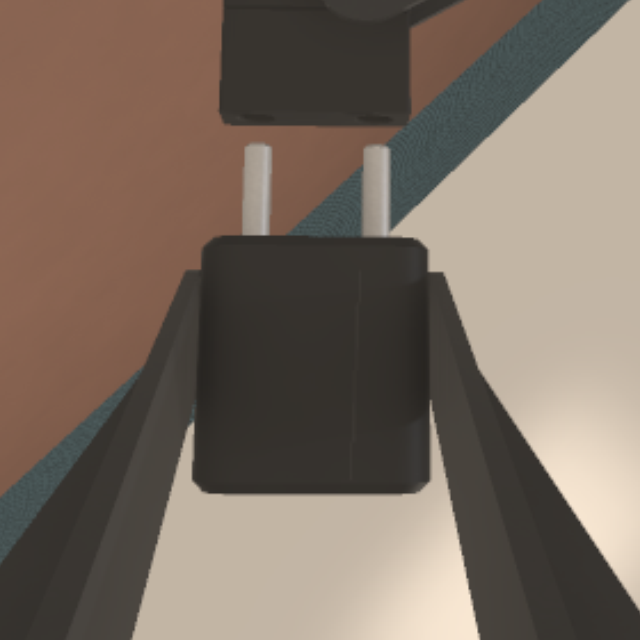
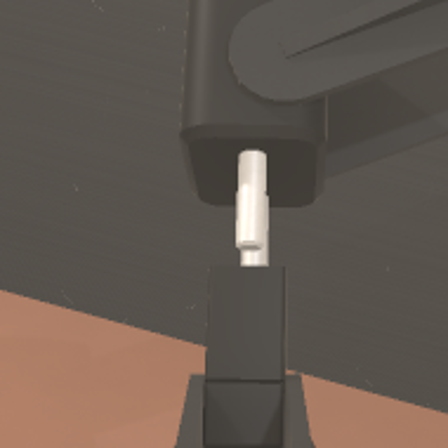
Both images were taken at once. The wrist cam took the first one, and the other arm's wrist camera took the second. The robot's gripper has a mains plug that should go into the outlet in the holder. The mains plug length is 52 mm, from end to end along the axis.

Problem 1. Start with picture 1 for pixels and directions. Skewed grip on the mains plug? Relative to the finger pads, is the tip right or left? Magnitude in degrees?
0°

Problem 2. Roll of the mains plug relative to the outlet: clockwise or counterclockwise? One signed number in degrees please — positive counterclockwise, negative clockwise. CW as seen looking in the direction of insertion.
0

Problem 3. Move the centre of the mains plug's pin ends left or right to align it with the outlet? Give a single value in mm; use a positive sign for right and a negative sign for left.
-0.5

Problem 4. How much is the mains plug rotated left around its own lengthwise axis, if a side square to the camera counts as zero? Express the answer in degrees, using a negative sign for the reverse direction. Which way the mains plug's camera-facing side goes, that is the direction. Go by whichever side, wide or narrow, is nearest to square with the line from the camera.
0

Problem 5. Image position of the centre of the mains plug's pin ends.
(317, 145)

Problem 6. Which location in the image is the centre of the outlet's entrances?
(315, 119)

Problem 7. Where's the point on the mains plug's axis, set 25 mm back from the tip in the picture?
(314, 304)

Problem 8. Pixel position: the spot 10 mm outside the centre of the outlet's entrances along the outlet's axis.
(314, 180)

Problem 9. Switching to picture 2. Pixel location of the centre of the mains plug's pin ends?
(251, 266)

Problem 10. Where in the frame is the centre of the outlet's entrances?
(250, 293)

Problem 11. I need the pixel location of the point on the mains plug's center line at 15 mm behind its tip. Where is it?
(254, 178)

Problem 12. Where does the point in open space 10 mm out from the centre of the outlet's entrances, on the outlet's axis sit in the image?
(252, 233)

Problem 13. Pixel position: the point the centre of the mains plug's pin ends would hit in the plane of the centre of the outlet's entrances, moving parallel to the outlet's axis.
(250, 292)

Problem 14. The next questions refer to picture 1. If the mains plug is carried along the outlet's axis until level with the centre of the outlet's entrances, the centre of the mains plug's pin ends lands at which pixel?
(318, 119)

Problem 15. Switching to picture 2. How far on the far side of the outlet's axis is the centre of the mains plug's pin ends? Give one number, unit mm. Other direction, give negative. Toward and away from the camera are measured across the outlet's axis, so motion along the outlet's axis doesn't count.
-0.5
